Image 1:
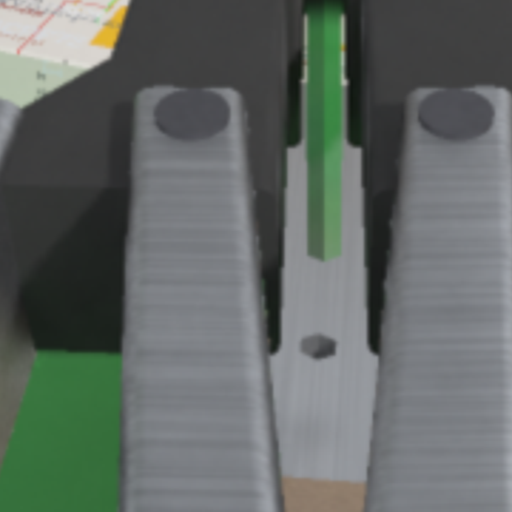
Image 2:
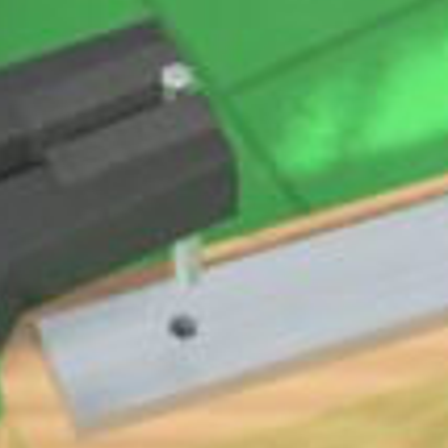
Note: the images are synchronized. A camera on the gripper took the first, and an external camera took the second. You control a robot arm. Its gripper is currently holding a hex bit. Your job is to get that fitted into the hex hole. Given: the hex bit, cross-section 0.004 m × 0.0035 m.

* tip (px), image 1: (324, 250)
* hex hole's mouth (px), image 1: (318, 346)
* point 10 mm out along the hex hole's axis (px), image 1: (323, 277)
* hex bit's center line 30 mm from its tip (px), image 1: (324, 9)
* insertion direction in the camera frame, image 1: [-0.05, 0.90, 0.42]
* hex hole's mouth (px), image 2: (183, 327)
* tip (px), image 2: (189, 276)
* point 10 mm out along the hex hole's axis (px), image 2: (187, 291)
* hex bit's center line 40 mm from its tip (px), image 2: (179, 113)
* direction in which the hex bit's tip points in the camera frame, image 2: [0.03, 0.55, 0.84]
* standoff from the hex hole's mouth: 13.7 mm
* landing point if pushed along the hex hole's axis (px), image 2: (183, 326)
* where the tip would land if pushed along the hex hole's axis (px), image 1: (317, 346)
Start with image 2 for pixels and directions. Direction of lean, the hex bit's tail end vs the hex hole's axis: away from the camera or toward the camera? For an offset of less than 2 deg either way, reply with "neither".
neither
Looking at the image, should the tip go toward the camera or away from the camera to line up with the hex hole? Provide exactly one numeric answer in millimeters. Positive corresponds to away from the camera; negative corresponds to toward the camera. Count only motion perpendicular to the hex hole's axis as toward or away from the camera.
-0.1
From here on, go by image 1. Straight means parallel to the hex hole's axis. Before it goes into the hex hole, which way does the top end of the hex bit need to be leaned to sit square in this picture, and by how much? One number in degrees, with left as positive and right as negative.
-3°
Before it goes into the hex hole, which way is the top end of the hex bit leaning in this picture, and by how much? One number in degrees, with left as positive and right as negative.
3°
